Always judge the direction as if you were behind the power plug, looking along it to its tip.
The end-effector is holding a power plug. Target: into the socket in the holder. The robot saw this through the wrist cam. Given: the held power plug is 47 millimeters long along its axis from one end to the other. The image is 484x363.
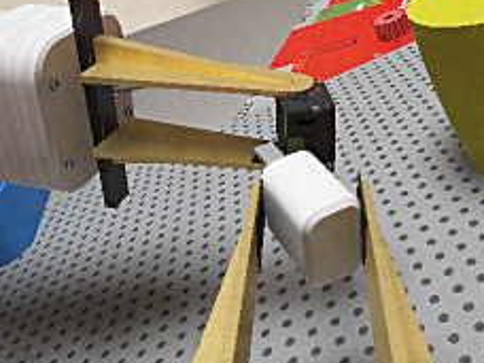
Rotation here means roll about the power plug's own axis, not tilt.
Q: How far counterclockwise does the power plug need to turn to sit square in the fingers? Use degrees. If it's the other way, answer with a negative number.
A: -5.5
